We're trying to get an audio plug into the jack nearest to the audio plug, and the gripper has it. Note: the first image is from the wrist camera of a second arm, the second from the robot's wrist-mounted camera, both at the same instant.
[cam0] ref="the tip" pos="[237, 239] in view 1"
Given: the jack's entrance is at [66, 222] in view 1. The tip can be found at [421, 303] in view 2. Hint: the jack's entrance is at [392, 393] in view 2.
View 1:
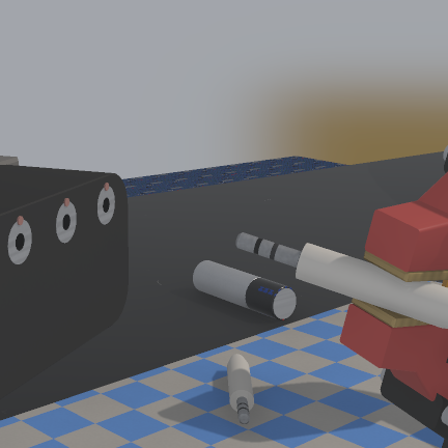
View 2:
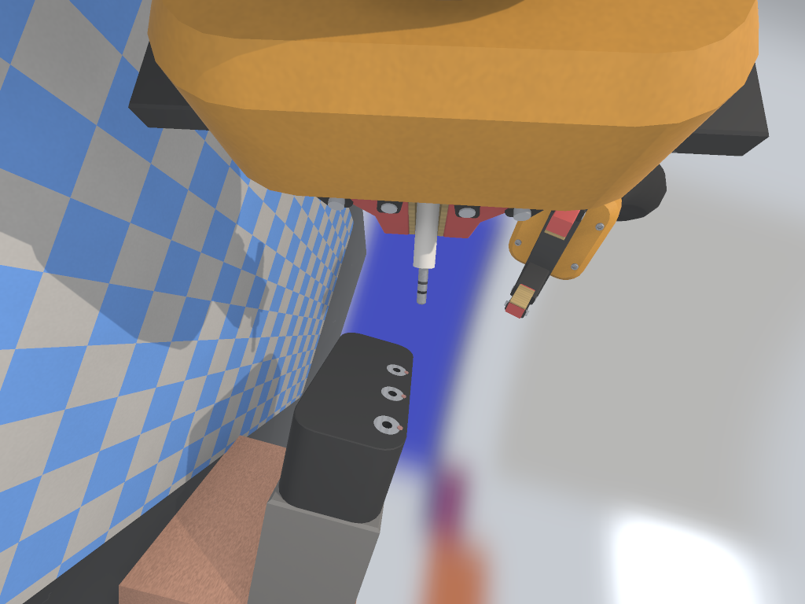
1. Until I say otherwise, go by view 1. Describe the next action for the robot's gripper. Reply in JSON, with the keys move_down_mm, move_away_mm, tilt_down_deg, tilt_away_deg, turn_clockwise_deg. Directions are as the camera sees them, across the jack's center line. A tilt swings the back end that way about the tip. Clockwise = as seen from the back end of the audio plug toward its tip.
{"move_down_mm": 0.4, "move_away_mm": -1.2, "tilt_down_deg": -12, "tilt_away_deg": -4, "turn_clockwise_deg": 0}
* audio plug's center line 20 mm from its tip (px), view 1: [331, 270]
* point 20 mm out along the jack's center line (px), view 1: [144, 230]
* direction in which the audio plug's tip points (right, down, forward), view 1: [-0.85, -0.26, 0.45]
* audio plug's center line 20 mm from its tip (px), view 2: [425, 249]
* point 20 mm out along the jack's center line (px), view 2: [405, 351]
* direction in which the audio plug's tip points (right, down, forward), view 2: [-0.05, 0.94, 0.33]
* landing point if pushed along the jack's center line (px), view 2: [392, 395]
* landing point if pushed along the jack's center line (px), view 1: [68, 220]
